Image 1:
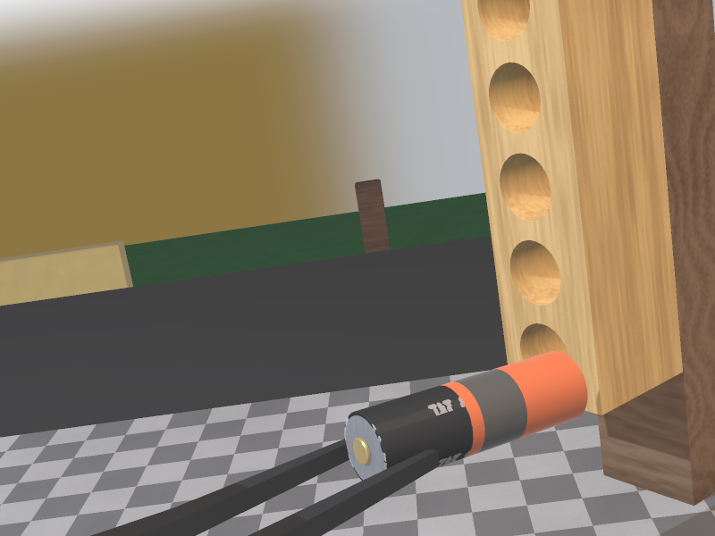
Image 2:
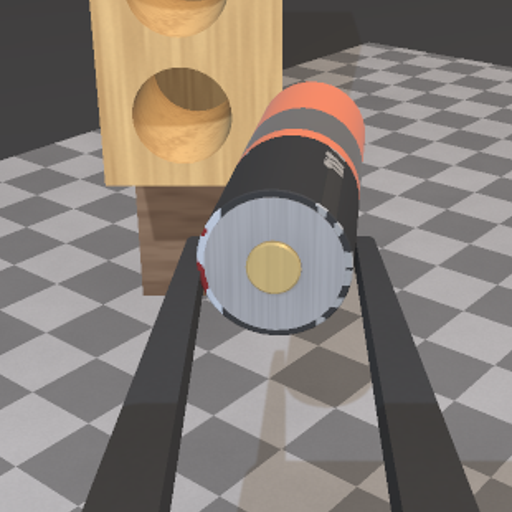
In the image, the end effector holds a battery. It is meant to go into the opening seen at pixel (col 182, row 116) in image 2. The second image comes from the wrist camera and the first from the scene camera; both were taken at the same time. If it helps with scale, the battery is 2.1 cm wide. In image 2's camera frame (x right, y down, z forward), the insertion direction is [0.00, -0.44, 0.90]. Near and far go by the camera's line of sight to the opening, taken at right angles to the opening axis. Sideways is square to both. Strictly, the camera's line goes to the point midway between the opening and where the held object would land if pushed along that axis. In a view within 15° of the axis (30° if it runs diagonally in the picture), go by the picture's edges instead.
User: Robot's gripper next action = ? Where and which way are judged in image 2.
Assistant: Swing the battery's tail end 6.4 degrees right and 3.2 degrees to the far side, pivoting on its tip. Shift the battery 27.6 mm left and 6.7 mm to the far side. Then push it straight in.
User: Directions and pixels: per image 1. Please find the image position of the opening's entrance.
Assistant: [544, 355]
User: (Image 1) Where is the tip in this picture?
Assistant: [563, 384]
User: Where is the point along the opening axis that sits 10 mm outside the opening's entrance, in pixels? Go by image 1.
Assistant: [523, 365]
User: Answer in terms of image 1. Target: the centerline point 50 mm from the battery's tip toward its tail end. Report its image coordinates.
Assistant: [425, 430]
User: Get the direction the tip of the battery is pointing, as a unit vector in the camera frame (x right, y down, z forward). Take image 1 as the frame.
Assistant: [0.85, -0.19, 0.49]
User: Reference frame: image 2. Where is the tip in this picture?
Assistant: [312, 133]
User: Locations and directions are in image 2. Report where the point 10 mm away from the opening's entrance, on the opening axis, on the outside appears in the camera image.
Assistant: [177, 130]
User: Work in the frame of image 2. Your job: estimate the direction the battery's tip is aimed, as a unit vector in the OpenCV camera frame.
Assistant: [0.10, -0.37, 0.92]
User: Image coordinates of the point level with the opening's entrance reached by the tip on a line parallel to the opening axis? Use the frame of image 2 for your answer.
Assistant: [309, 102]
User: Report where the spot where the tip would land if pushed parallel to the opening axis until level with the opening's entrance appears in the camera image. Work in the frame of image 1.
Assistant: [611, 361]
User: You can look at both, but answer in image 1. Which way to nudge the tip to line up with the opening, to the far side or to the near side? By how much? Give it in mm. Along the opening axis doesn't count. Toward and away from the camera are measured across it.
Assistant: Far side, 26.2 mm
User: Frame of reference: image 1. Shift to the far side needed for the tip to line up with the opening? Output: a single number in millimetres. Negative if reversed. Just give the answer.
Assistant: 26.2
